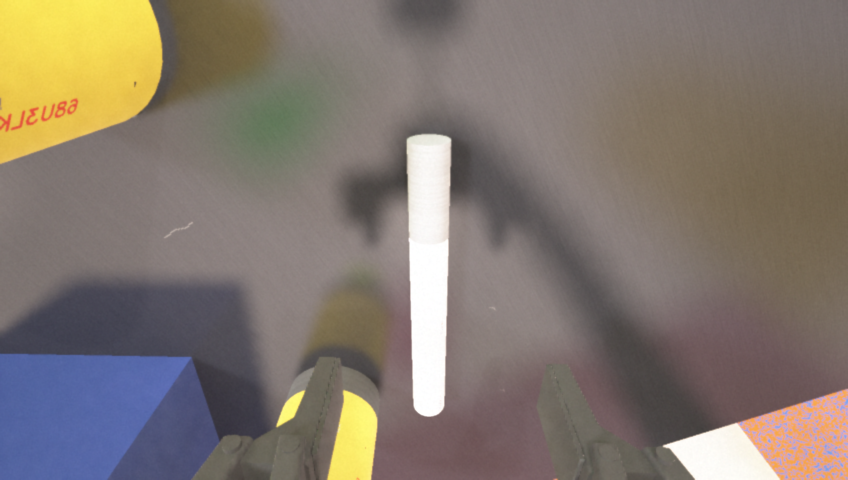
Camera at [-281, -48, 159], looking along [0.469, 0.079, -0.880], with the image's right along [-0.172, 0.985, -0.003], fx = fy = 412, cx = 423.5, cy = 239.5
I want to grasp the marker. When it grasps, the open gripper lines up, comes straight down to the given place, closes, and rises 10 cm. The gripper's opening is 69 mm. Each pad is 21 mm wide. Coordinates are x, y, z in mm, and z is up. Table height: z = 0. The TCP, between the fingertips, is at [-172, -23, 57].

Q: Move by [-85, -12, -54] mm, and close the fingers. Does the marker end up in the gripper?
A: No

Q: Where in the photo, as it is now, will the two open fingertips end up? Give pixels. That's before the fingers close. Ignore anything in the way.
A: [353, 95] and [543, 102]

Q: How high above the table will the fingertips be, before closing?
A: 3 mm
